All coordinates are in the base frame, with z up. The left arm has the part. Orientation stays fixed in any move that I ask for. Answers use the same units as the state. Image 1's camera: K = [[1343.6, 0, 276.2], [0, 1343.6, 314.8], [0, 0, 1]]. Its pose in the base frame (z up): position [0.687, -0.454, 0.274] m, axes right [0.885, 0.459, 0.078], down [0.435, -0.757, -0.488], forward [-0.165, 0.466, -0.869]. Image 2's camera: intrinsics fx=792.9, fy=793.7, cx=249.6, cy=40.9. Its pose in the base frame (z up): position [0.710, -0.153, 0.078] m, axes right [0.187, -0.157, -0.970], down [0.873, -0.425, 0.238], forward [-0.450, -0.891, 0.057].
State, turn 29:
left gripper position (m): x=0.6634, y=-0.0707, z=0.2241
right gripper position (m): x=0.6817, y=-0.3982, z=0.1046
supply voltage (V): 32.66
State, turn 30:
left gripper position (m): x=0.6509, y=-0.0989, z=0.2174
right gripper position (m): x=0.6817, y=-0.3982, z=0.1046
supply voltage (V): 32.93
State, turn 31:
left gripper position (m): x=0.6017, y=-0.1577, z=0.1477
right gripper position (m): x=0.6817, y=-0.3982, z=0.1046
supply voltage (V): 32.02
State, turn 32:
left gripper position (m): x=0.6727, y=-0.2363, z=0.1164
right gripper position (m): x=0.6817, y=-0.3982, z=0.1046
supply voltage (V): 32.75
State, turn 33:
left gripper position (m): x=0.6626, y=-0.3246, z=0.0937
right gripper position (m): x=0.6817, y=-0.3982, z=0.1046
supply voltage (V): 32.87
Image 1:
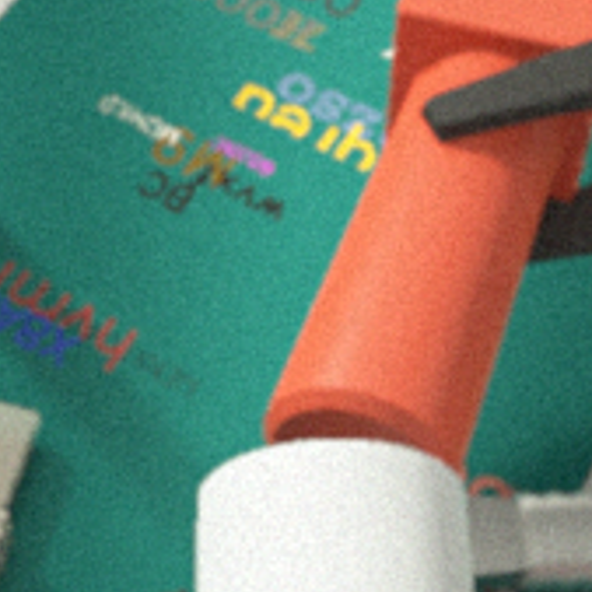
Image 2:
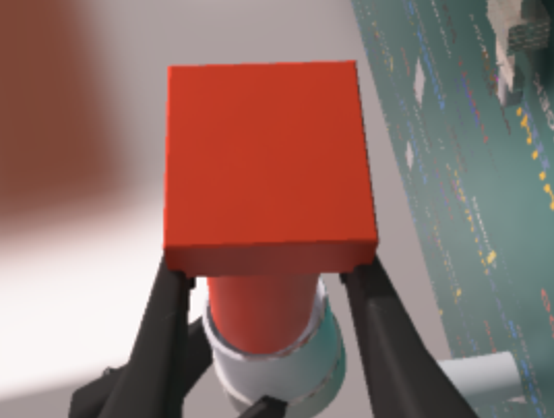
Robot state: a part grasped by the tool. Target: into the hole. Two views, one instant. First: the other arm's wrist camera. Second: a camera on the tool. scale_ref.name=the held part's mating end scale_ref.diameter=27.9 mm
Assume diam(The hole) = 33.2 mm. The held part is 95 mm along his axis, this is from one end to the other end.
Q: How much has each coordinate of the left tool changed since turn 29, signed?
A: x=-0.0008, y=-0.2539, z=-0.1304

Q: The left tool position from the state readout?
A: x=0.6626, y=-0.3246, z=0.0937

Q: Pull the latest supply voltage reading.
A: 32.87 V

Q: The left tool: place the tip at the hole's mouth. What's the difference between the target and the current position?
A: x=-0.0007, y=-0.0056, z=-0.0001

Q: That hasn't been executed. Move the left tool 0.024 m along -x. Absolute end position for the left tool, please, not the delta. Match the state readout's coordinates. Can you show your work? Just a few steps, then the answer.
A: Now at x=0.6626, y=-0.3246, z=0.0937
Move by x=-0.0240, y=0.0000, z=0.0000
x: 0.6626 - 0.0240 = 0.6386
y: -0.3246 + 0.0000 = -0.3246
z: 0.0937 + 0.0000 = 0.0937
Answer: x=0.6386, y=-0.3246, z=0.0937
